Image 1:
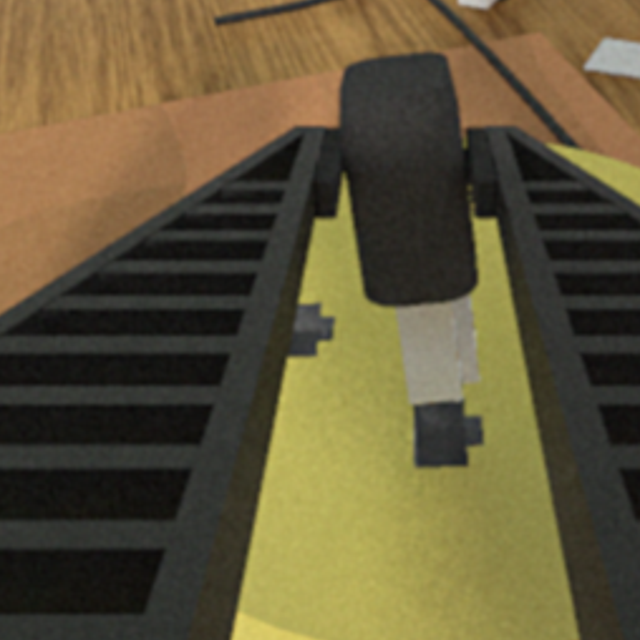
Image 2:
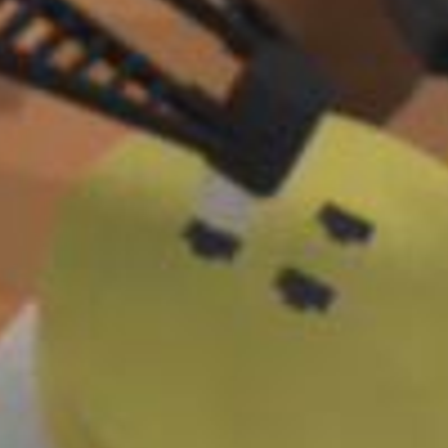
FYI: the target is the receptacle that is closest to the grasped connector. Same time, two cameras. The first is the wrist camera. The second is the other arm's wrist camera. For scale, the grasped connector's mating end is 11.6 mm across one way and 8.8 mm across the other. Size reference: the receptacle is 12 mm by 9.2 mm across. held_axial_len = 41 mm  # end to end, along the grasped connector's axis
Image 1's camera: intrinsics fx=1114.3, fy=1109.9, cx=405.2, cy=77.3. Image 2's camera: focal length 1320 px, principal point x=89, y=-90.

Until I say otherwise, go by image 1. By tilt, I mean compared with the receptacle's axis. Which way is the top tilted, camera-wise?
Away from the camera.
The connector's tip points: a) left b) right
b
